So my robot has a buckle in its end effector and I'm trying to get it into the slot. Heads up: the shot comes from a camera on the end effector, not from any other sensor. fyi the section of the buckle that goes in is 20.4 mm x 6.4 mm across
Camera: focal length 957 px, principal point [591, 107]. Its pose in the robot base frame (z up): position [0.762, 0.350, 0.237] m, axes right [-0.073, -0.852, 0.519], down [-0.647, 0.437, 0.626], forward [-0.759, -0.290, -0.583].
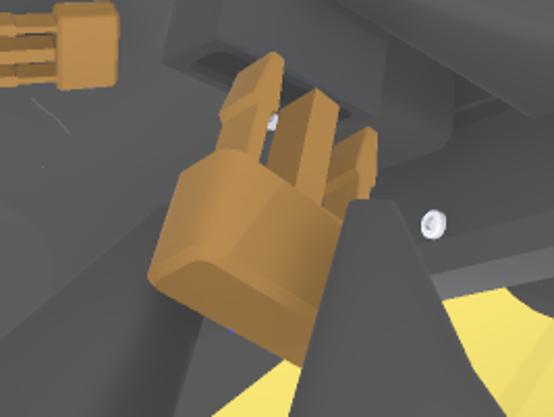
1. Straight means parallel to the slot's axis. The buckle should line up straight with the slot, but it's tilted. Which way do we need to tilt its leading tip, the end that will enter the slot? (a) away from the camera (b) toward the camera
b
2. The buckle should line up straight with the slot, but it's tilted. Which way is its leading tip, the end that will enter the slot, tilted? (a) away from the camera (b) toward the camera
a
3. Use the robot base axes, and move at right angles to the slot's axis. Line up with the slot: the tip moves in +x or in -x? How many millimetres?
-x, 1 mm
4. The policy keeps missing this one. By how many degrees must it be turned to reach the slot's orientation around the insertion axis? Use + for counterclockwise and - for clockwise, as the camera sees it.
2°
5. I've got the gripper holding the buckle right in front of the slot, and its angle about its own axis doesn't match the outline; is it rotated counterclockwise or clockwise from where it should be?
It's rotated 2° clockwise from where it should be.
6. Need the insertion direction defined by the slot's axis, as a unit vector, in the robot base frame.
[0.23, -0.53, -0.82]
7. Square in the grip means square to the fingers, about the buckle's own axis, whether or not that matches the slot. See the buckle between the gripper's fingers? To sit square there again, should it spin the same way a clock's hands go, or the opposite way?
It should spin the same way as a clock's hands, by 32°.
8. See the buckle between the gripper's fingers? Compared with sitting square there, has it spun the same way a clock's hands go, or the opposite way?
It has spun the opposite way to a clock's hands, by 32°.
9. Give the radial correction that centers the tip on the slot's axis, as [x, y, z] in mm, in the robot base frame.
[-1.4, 4.6, -3.4]
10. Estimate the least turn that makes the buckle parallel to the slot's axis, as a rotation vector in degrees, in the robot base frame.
[-6, -16, 9]
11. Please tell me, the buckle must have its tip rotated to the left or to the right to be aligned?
To the left.
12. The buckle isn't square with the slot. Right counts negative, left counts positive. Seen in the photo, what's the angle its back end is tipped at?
2°
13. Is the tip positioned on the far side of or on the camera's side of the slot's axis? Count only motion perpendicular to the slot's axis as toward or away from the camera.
Camera's side
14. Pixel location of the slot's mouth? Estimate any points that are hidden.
[274, 91]
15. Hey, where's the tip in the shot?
[310, 105]
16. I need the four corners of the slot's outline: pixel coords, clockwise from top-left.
[184, 66], [220, 48], [356, 114], [320, 128]
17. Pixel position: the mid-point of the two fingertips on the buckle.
[285, 224]
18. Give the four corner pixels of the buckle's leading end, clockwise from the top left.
[236, 74], [273, 50], [379, 134], [343, 154]
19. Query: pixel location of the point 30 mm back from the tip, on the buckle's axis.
[267, 303]
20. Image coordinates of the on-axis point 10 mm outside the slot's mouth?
[261, 161]
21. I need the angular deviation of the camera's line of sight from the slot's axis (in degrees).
64 deg
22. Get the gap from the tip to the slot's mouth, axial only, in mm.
3 mm
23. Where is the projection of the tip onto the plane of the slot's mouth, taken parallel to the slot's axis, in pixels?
[313, 85]
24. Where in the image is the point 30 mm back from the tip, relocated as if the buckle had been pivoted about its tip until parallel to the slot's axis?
[271, 341]
